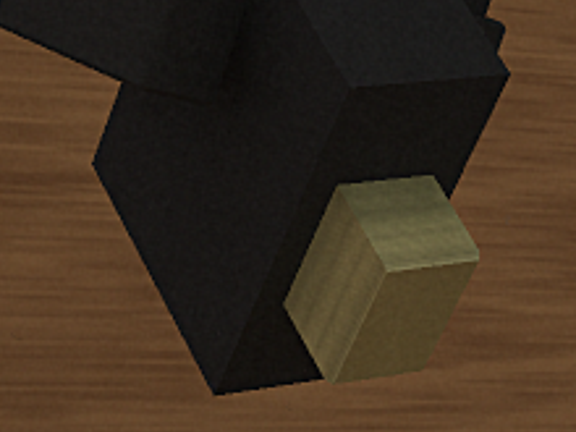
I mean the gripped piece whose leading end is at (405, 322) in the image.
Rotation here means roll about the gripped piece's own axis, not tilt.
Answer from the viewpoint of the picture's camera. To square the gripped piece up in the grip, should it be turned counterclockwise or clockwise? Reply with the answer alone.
clockwise
